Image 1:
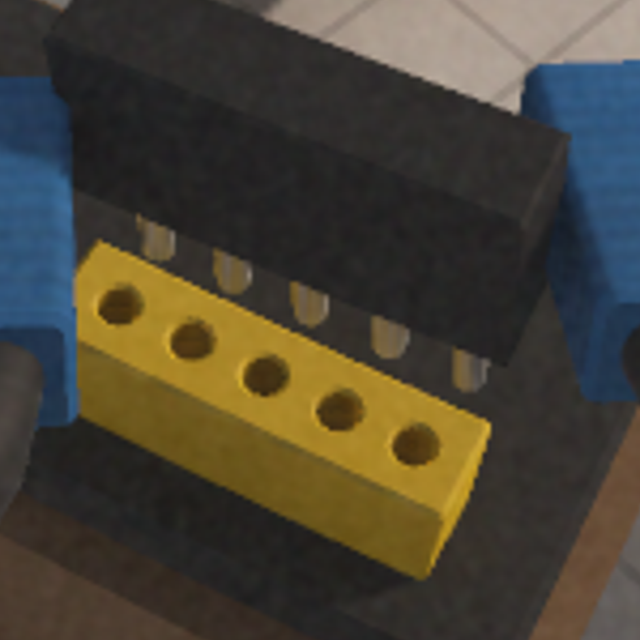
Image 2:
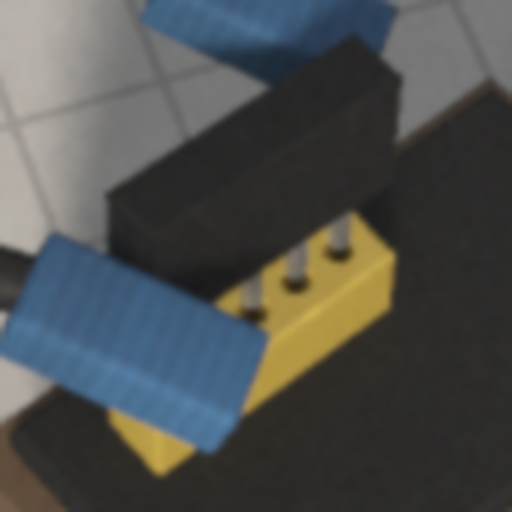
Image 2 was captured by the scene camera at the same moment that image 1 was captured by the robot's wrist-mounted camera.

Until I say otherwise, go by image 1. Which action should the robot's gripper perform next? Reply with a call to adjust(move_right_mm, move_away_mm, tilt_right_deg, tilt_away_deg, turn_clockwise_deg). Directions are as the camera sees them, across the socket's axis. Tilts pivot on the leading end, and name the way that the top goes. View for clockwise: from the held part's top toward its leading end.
adjust(-2.3, -1.2, 5, 2, 0)
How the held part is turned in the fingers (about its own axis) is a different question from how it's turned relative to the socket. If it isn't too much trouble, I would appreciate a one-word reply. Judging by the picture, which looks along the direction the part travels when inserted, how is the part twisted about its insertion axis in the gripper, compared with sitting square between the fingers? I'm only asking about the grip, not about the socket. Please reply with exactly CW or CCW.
CW
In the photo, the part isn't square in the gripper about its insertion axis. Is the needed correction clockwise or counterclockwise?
Counterclockwise
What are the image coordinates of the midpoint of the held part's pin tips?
(310, 311)
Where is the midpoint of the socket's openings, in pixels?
(263, 374)
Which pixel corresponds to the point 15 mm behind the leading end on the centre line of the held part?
(305, 176)
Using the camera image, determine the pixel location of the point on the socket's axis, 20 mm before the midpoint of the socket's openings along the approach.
(284, 197)
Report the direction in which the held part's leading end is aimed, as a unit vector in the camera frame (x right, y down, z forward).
[0.03, 0.65, 0.76]
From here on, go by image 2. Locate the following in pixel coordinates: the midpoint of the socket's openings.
(252, 310)
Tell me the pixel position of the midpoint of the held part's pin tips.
(251, 299)
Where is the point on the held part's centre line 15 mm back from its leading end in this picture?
(254, 195)
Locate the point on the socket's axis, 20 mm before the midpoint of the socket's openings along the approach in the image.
(253, 192)
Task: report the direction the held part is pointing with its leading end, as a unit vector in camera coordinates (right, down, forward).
[-0.06, 0.58, 0.81]
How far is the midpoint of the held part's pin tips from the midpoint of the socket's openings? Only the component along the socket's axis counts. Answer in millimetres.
6 mm
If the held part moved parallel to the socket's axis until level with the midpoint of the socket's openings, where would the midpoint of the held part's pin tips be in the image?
(251, 335)
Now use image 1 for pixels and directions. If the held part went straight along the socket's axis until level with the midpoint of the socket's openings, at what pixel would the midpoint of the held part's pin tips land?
(303, 363)
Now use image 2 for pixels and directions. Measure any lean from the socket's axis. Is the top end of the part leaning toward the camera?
No
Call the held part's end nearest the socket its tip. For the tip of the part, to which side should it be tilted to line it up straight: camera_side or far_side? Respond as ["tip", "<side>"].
["tip", "far_side"]
